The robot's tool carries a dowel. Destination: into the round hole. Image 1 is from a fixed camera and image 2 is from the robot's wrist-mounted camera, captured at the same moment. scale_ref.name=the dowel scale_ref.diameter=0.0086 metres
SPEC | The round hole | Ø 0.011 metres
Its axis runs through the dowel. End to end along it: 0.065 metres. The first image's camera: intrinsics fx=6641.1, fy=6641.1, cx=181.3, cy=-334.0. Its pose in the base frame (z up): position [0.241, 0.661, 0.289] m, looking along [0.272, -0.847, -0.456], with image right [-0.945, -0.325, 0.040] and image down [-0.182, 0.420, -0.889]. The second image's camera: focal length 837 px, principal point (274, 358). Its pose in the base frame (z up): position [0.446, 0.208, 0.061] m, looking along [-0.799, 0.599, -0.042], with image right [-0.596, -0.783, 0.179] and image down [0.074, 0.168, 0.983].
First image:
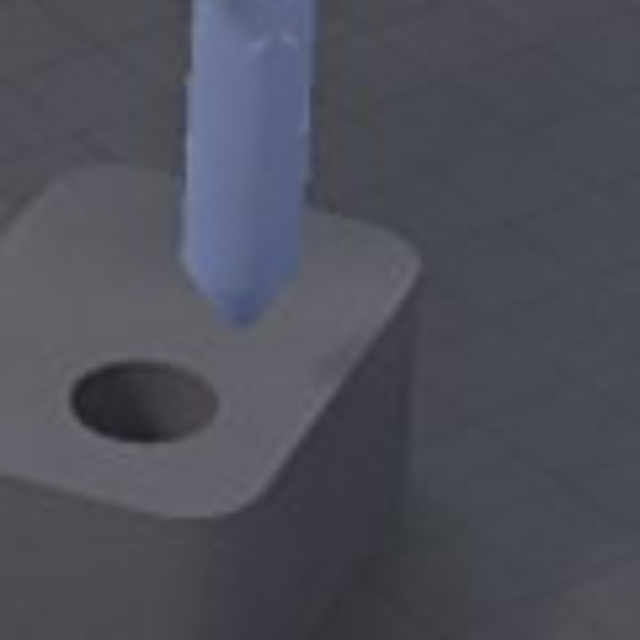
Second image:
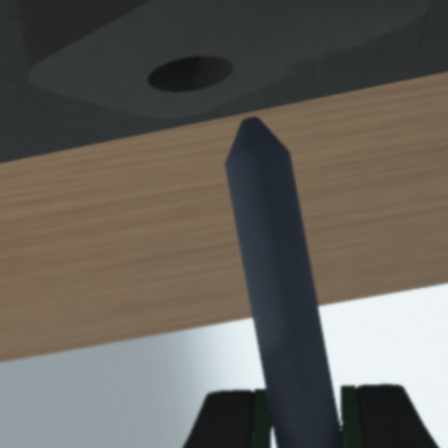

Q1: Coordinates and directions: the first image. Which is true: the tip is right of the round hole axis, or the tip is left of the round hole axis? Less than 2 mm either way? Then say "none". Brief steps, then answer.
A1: Tip at (238, 319), round hole at (144, 401)
Gap along the axis ≈ 6.3 mm
Pushed straight in, it lands at (234, 392)
Its miss has a component of 90.0 px right
Scale that way ≈ 13.68 px/mm
Offset = 90.0 / 13.68 = 6.6 mm
Answer: Right

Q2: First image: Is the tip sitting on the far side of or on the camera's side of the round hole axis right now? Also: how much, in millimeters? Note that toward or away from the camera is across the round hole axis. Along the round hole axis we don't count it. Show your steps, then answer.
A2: The first image: tip at (238, 319), round hole at (144, 401)
The second image: tip at (250, 120), round hole at (190, 74)
Let g be the gap along the axis, d the offset away from the first image's camera, and s the offset to the right in the first image
s ≈ 6.6 mm
In the first image it looks 6.3 mm out along the axis: 0.83 g + 0.55 d = 6.3
In the second image it looks 6.6 mm out along the axis: 0.93 g - 0.31 d + 0.2 s = 6.6
Solving: g = 6.3 mm, d = 1.9 mm
Answer: Far side, 1.9 mm
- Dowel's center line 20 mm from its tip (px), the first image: (250, 83)
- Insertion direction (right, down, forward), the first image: [-0.04, 0.89, 0.46]
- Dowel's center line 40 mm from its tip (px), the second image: (306, 426)
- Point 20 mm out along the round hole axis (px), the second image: (218, 229)
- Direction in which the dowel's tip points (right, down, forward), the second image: [-0.18, -0.98, 0.04]
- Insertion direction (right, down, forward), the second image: [-0.18, -0.98, 0.04]
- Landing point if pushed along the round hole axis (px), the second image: (241, 72)

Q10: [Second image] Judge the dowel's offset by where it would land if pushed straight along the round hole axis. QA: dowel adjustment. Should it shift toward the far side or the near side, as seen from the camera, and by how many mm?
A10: Near side, 2.3 mm

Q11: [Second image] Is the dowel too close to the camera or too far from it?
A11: Too far
